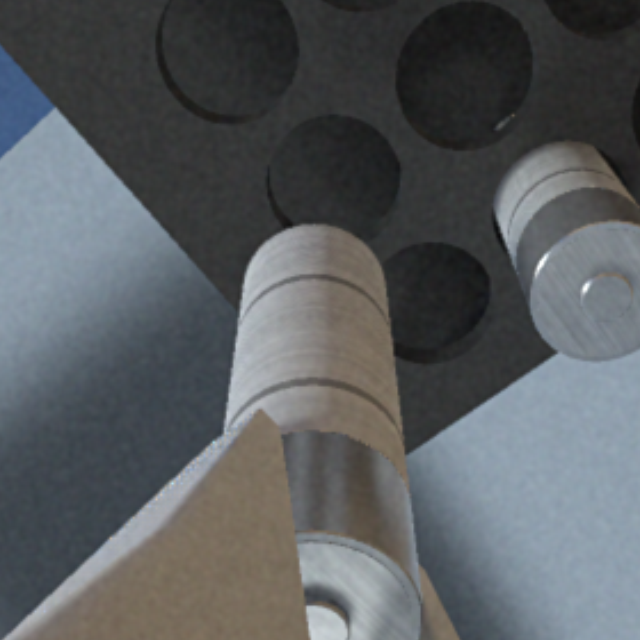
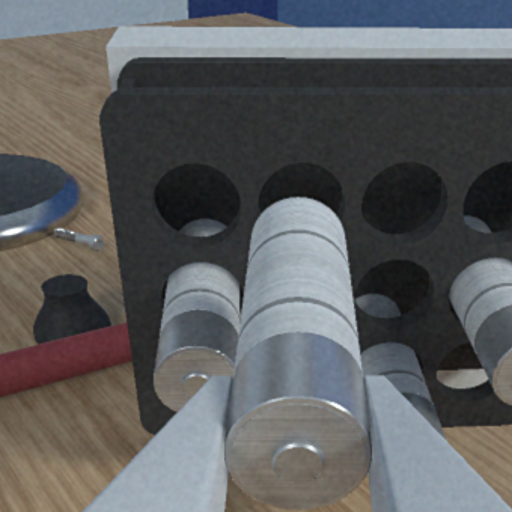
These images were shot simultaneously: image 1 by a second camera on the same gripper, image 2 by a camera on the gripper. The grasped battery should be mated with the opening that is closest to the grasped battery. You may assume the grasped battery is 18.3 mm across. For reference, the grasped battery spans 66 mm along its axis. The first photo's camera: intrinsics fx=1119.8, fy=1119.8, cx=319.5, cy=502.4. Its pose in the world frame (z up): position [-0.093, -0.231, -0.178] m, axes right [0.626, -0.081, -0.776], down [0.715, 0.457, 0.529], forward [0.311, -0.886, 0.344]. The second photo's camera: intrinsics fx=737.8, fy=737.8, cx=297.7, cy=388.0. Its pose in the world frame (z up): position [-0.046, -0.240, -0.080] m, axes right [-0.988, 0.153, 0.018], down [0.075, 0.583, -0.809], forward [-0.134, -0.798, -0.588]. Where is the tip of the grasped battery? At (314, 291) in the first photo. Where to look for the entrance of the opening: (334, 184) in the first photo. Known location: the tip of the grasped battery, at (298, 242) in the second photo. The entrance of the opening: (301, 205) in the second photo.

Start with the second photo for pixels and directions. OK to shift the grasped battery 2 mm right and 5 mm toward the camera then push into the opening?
No. That move goes the wrong way. Swing the grasped battery's back end 4° right, pivoting on its leading end. Move the grasped battery 2 mm right and 5 mm away from the camera. Then push it straight in.
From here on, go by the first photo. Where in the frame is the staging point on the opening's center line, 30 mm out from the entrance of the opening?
(329, 248)
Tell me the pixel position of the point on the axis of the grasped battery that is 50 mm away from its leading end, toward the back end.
(312, 516)
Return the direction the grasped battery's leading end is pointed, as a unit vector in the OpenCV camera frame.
[0.00, -0.57, 0.82]
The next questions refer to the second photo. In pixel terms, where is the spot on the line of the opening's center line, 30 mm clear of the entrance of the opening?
(312, 264)
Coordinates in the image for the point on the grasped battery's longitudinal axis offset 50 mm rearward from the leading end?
(298, 388)
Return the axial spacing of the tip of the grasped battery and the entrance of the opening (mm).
30 mm
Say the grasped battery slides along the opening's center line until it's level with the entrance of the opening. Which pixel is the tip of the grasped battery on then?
(288, 185)
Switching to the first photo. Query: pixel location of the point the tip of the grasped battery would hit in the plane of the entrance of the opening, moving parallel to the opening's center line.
(321, 221)
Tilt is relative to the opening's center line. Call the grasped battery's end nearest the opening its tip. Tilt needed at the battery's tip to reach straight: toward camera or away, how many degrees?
Away, 4°
